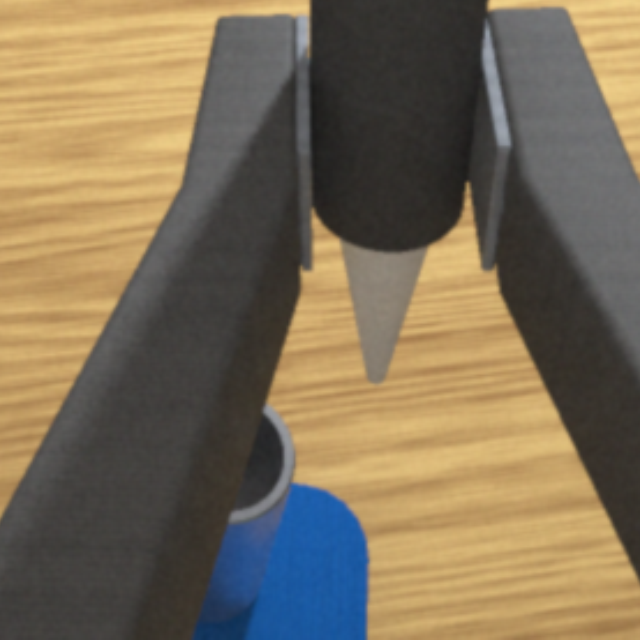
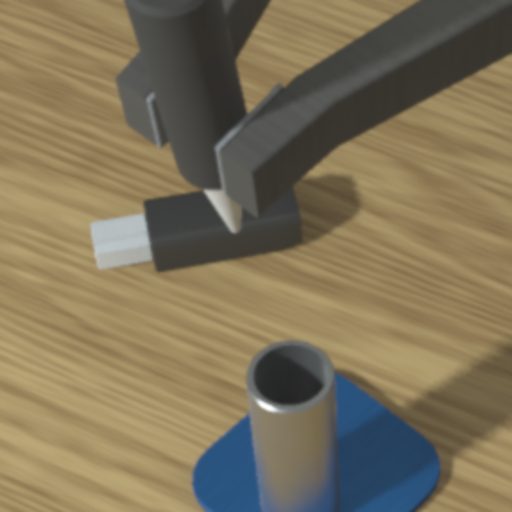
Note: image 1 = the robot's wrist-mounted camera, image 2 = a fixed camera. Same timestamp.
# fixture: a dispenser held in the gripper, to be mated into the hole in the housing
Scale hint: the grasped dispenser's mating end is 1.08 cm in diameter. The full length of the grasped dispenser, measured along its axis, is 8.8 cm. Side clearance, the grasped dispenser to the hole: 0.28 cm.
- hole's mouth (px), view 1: [227, 453]
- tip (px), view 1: [376, 376]
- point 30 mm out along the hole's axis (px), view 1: [242, 364]
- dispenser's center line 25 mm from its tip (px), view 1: [384, 230]
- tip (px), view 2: [235, 228]
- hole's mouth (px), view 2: [290, 374]
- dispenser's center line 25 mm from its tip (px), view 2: [219, 168]
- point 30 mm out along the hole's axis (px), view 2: [283, 290]
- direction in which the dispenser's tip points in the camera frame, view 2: [0.01, 0.43, 0.90]
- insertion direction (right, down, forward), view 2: [-0.03, 0.62, 0.78]
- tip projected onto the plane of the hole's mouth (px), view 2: [247, 331]
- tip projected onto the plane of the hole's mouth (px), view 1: [335, 482]
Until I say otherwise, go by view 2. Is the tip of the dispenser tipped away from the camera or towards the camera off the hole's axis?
away
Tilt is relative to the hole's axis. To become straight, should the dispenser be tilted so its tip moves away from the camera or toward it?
It should be tilted so its tip moves toward the camera.
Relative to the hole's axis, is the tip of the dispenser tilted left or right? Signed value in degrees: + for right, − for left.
+4
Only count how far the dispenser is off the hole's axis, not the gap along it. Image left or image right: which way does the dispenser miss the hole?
Image left
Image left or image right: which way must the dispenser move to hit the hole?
Image right
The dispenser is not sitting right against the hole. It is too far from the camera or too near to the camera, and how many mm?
Too far from the camera, by 13.1 mm.
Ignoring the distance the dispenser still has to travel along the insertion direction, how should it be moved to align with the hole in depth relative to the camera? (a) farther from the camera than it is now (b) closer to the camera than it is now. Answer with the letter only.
b
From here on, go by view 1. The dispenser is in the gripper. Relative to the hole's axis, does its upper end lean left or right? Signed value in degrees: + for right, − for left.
-9
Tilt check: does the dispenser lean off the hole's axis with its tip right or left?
right
